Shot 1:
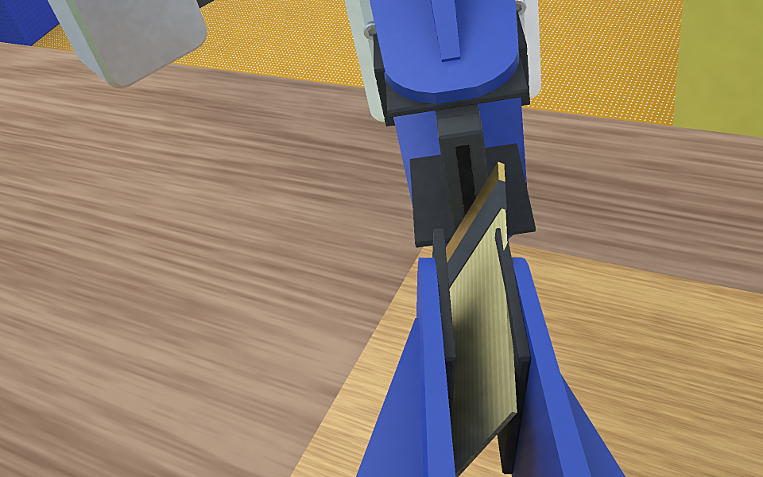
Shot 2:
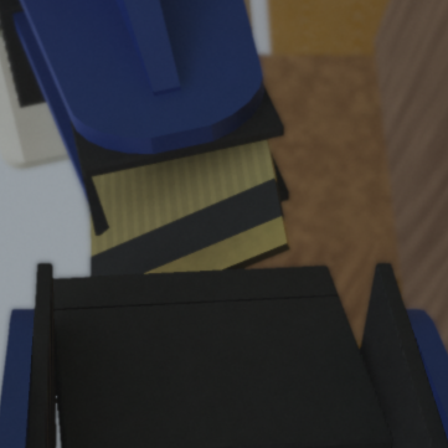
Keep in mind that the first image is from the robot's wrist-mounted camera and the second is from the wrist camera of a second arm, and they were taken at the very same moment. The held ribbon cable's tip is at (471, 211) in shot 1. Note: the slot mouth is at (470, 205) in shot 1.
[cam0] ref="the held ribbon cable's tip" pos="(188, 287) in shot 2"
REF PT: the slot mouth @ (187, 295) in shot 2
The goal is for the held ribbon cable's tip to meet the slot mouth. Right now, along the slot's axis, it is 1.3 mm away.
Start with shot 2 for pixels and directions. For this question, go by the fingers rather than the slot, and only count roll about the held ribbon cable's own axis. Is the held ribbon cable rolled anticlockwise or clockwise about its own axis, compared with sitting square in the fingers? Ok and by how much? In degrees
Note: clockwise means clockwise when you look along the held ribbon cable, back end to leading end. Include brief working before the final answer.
Across its leading end, its midline runs from (93, 325) to (289, 246)
Square in the fingers, that would run from (80, 301) to (297, 273)
So it's rolled about 20° clockwise
Answer: clockwise, 20°
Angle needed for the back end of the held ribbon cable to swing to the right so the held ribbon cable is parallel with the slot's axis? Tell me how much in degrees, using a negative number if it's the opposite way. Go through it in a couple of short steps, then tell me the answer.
Leading end at (188, 287)
10 mm back along its center line: (181, 221)
If it were straight, that would be at (174, 228)
The difference has a component of 8.0 px to the right
At about 9.55 px/mm, that's 8.0 / 9.55 = 0.8 mm
Its back end leans asin(0.8 / 10) = 5° that way, so its leading end points to the left
Answer: -5
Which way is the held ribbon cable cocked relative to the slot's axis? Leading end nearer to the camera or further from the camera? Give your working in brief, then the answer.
Leading end at (188, 287)
10 mm back along its center line: (181, 221)
If it were straight, that would be at (174, 228)
The difference has a component of 5.4 px nearer to the camera
At about 7.64 px/mm, that's 5.4 / 7.64 = 0.7 mm
Its back end leans asin(0.7 / 10) = 4° that way, so its leading end points further from the camera
Answer: further
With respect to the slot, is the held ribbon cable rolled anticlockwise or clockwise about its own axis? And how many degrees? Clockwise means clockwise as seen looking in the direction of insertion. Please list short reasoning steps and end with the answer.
Across its leading end, its midline runs from (93, 325) to (289, 246)
Matched to the slot, that would run from (79, 287) to (296, 286)
So it's rolled about 30° clockwise
Answer: clockwise, 30°
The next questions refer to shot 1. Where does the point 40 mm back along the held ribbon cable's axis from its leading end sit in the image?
(473, 438)
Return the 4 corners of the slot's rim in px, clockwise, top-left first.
(455, 147), (469, 145), (483, 257), (471, 259)
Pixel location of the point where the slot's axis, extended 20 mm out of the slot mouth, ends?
(482, 295)
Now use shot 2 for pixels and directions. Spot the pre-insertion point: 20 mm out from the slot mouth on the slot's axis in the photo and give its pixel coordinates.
(162, 182)
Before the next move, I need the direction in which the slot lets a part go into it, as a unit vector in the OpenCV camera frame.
[0.08, 0.63, -0.78]
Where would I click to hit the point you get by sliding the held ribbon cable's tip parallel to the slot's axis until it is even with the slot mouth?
(190, 295)
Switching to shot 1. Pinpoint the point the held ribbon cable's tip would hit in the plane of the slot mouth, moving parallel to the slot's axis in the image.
(470, 206)
